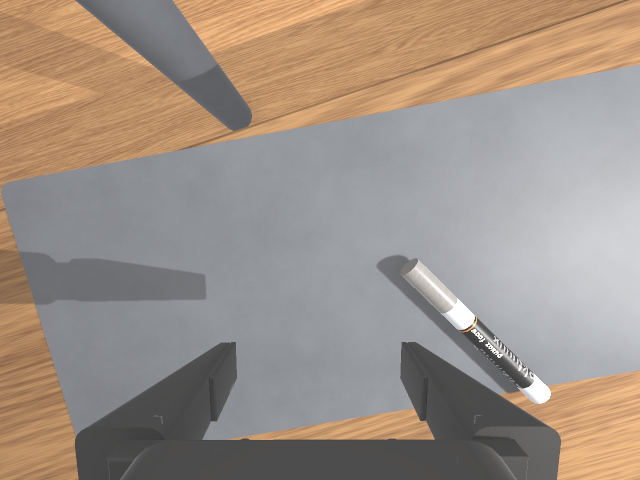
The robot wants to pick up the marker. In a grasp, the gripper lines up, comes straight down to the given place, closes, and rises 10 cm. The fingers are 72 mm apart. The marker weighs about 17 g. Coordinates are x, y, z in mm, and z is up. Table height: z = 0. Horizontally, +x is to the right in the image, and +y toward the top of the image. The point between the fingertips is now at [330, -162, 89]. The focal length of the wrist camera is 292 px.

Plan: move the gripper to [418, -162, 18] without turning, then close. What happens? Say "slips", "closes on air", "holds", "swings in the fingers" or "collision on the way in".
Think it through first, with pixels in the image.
Open fingertips: [394, 304] and [500, 304]
Their height above the table: 18 mm
Way in: clear.
Between the pads: nothing. They close 2 mm short of it.
Answer: closes on air

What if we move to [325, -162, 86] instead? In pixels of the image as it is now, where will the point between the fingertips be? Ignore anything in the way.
[308, 356]

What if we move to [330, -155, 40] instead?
[318, 306]

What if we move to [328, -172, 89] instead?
[314, 381]

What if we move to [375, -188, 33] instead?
[389, 351]

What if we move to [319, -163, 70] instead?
[298, 342]

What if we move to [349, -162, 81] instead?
[360, 350]

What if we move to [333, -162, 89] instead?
[326, 359]

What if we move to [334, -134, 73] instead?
[326, 287]
